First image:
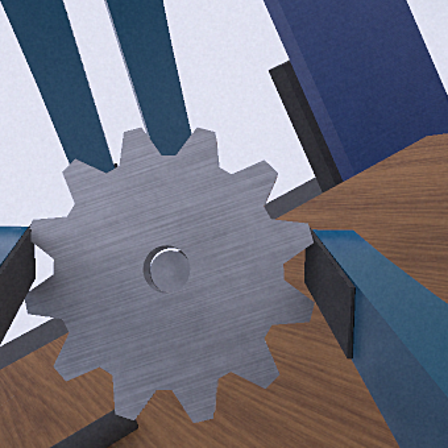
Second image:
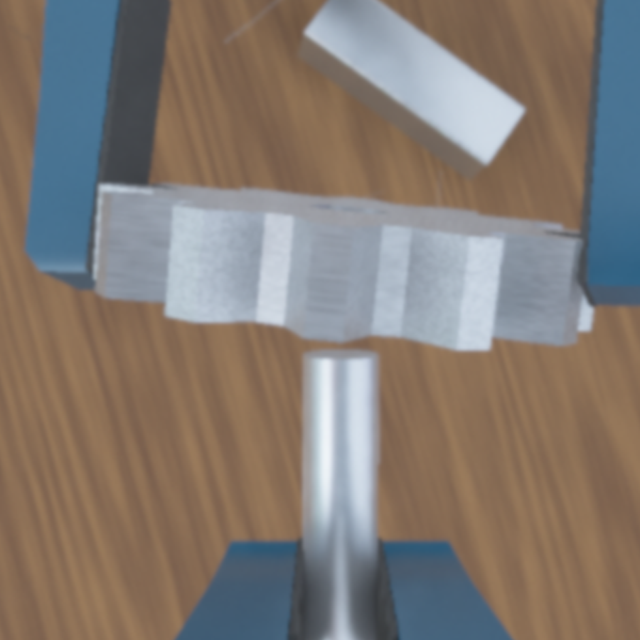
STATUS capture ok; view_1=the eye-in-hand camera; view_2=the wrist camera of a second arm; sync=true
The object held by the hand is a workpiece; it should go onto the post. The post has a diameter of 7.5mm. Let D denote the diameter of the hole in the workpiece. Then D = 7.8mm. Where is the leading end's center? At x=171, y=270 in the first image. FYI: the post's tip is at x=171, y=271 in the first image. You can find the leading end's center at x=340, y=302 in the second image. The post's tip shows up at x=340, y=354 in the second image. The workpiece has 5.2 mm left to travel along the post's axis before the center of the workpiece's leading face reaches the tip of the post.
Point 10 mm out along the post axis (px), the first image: x=171, y=270
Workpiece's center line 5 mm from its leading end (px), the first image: x=168, y=269
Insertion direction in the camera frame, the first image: [0.02, 0.19, 0.98]
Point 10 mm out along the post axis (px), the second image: x=340, y=253
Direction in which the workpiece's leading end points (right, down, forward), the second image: [-0.10, 0.98, 0.18]
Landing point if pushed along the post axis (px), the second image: x=340, y=354
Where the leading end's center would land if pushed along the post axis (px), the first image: x=171, y=271
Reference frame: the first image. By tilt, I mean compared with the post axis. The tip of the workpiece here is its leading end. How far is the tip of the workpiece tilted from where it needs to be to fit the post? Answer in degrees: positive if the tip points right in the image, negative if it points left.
+6°
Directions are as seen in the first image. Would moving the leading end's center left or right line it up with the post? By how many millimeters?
0.0 mm
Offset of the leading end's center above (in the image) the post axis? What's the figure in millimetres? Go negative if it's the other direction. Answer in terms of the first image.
0.0
